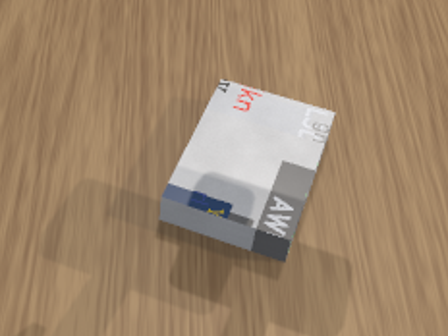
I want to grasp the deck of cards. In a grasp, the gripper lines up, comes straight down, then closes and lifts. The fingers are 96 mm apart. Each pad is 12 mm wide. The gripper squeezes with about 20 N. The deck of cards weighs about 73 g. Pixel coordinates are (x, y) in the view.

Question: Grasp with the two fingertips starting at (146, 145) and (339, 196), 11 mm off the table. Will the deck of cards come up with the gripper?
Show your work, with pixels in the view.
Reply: Way in: clear.
The fingers overlap it by 6 mm from their tips.
Width at the pads: 62 mm
Once gripped, the pads press on it head-on.
Weight: about 73 g
Center of mass: (250, 164), 8 mm horizontally from the middle of where it's gripped
The pads can hold that.
Answer: Yes.
